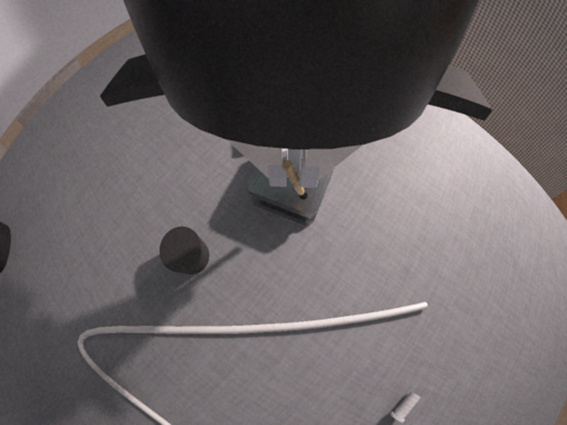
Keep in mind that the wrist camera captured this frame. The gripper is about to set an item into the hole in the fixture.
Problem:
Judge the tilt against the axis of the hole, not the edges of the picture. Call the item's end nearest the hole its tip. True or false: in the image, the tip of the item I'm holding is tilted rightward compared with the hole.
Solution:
True
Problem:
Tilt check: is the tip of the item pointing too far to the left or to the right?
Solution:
right
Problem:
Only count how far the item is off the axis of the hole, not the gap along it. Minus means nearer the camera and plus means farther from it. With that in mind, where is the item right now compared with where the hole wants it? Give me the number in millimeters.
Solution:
-2 mm
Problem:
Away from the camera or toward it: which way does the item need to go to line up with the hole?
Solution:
away
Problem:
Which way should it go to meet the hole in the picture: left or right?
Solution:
Right
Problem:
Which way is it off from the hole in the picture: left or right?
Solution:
Left
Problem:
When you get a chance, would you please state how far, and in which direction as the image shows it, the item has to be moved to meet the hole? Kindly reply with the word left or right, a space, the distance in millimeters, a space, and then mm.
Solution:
right 2 mm
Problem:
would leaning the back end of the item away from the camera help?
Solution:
yes
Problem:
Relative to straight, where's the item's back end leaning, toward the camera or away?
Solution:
It's leaning toward the camera.
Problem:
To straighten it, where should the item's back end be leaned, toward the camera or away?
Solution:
It should be leaned away from the camera.
